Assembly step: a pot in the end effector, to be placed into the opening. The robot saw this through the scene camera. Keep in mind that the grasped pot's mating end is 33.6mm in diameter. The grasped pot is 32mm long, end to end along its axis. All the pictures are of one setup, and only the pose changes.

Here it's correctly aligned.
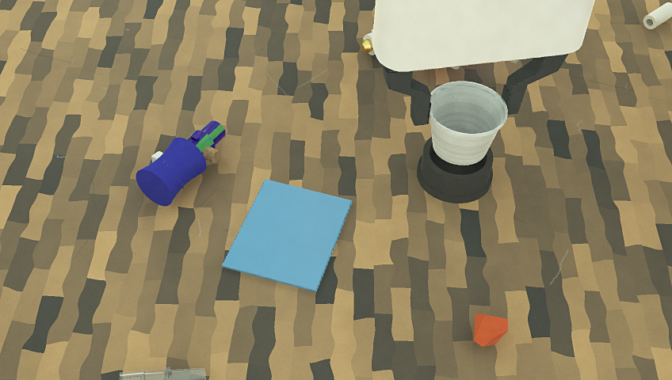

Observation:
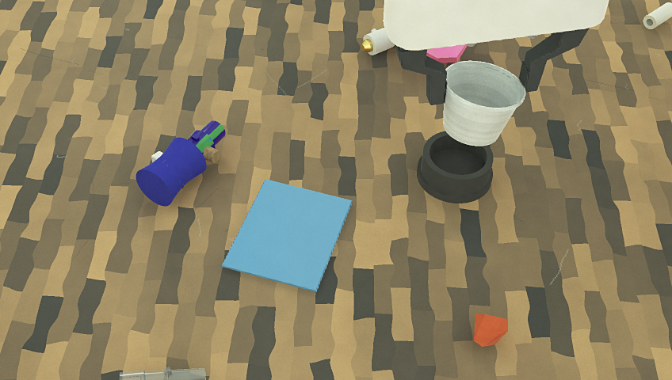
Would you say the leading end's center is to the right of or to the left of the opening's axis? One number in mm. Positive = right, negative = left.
5
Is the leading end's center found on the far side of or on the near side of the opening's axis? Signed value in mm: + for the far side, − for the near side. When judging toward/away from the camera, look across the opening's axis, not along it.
-9
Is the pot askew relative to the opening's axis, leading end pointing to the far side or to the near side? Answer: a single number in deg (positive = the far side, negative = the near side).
-8

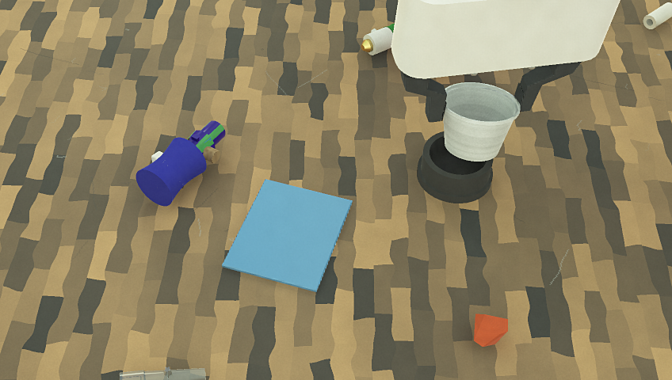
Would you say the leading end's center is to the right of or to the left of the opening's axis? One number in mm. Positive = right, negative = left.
7
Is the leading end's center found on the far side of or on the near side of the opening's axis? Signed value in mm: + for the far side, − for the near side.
3
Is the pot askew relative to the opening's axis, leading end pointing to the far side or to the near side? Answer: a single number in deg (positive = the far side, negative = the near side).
-12

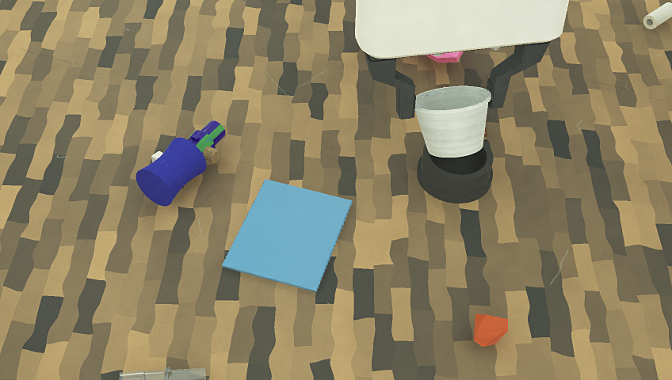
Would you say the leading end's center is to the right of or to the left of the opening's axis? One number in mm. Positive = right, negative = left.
-2
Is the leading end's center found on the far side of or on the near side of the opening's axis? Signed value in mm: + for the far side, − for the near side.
-5
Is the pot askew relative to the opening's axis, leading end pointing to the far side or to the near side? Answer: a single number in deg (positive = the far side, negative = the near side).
-22

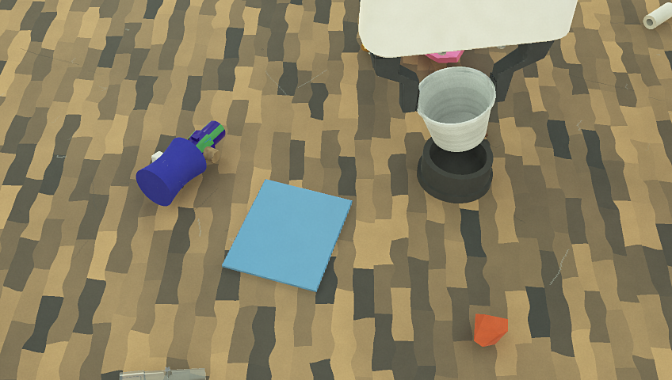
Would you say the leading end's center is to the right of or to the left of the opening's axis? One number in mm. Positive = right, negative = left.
-2
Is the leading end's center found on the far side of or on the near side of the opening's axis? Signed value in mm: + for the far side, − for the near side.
5
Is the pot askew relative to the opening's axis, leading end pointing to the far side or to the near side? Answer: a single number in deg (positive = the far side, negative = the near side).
7

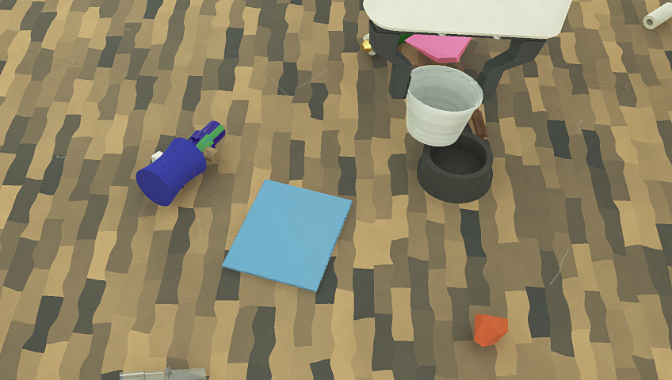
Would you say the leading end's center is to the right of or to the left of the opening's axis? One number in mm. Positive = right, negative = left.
-18
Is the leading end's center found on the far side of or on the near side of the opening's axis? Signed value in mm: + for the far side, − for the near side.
11
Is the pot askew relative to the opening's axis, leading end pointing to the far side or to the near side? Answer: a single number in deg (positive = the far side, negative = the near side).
-6

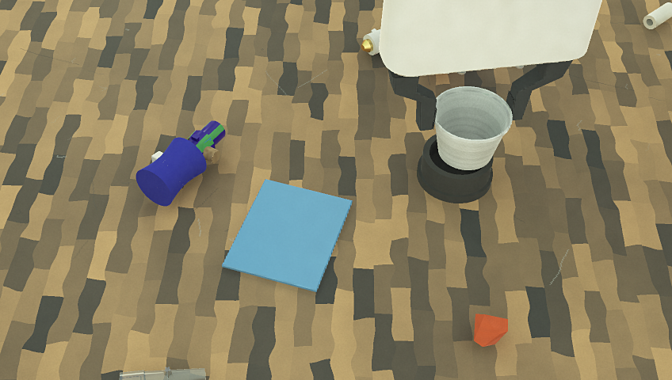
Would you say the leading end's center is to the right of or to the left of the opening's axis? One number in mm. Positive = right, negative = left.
4
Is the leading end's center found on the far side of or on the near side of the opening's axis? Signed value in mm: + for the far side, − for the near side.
1
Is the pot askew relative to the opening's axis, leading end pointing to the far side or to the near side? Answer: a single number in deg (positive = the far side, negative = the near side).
1

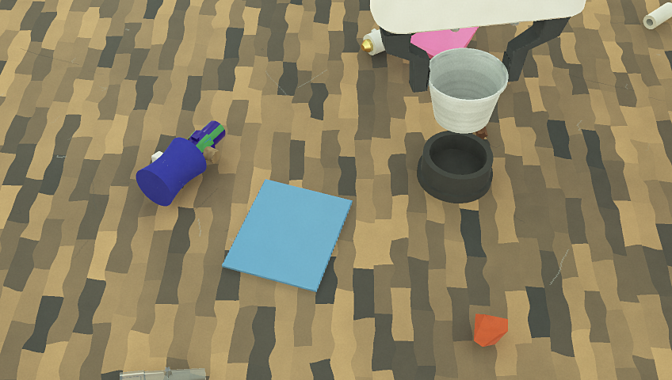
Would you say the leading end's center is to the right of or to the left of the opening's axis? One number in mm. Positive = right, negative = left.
-2
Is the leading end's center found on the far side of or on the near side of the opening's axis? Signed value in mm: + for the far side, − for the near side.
6
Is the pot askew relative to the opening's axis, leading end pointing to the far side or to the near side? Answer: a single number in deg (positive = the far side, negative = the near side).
1
